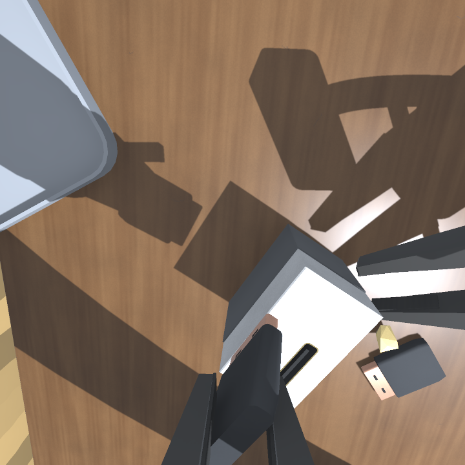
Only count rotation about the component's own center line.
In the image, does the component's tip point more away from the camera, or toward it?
away

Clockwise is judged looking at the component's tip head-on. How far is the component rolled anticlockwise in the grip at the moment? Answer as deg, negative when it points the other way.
+32

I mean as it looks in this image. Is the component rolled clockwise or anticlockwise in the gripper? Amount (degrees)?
clockwise, 32 degrees
